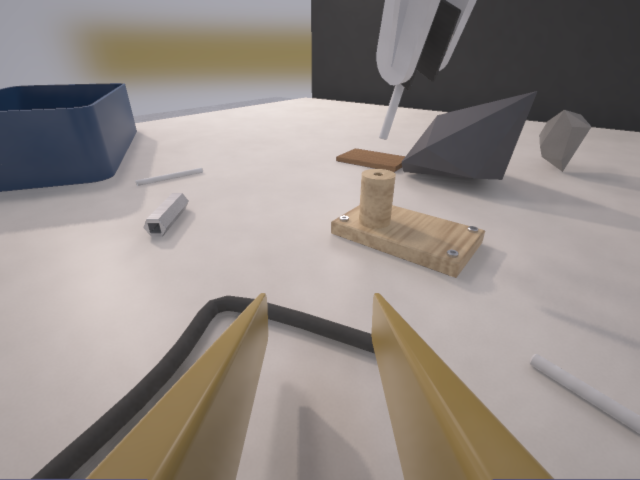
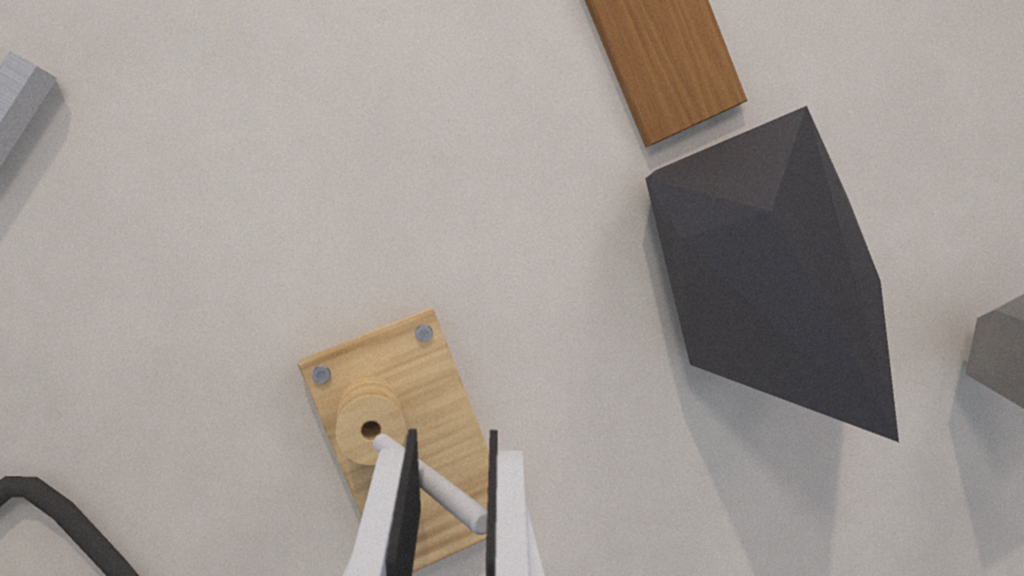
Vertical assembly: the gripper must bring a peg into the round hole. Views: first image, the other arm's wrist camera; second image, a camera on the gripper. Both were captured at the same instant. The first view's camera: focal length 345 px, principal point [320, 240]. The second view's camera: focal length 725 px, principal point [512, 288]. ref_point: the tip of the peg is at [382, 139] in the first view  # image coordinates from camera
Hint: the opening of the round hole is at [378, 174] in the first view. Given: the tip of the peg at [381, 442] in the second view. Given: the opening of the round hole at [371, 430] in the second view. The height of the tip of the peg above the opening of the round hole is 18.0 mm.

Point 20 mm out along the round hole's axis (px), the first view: [381, 136]
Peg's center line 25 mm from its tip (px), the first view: [399, 89]
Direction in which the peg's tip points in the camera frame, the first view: [-0.26, 0.90, 0.35]
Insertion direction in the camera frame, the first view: [0.00, 0.87, 0.49]
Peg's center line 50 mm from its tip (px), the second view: [471, 513]
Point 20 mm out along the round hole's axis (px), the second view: [372, 451]
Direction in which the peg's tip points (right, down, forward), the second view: [-0.48, -0.07, 0.87]
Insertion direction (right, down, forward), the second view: [-0.21, -0.06, 0.98]
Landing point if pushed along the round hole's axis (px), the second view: [379, 424]
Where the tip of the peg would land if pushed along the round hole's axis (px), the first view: [379, 172]
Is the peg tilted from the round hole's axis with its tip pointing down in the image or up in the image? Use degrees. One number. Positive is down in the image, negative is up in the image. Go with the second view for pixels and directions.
-1
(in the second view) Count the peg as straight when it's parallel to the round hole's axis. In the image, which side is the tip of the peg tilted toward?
Left
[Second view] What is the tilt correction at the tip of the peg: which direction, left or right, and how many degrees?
Right, 17°
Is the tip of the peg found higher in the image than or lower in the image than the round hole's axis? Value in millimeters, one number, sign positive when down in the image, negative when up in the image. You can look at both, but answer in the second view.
-2
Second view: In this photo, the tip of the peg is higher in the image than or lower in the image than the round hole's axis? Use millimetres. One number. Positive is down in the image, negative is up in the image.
-2
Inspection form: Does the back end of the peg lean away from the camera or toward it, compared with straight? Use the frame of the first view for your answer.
The back end leans 11° away from the camera.
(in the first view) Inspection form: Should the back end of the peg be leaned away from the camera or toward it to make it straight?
The back end should be leaned 11° toward the camera.
